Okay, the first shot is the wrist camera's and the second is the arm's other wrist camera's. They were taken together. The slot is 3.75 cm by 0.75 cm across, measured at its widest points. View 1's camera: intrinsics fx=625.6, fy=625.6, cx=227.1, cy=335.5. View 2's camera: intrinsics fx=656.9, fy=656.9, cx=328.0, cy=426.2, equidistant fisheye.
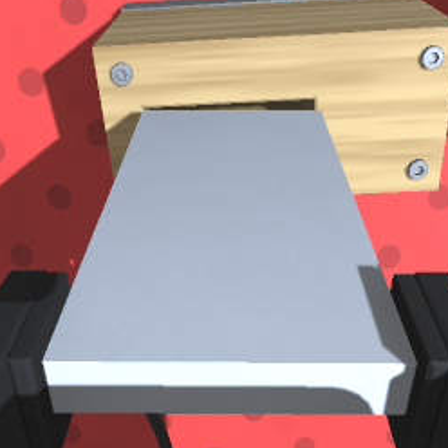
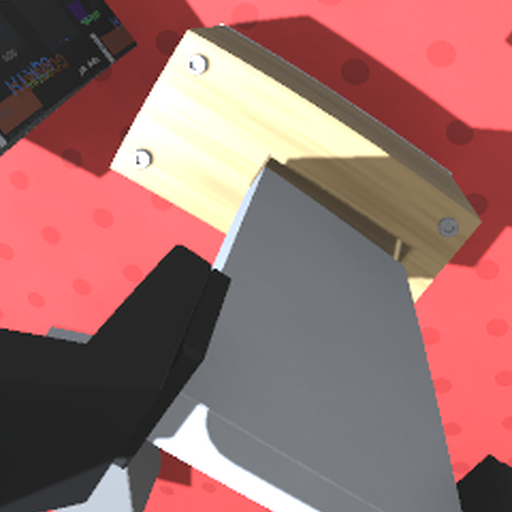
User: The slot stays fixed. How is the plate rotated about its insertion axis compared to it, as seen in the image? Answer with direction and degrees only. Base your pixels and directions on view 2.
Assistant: clockwise 3 degrees
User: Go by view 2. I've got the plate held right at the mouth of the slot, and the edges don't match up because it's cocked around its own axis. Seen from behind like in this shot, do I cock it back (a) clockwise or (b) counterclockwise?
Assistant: b
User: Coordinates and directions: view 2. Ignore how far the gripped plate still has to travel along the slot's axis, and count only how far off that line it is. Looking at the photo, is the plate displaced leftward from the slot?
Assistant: Yes
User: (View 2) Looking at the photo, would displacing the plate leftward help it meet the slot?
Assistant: No
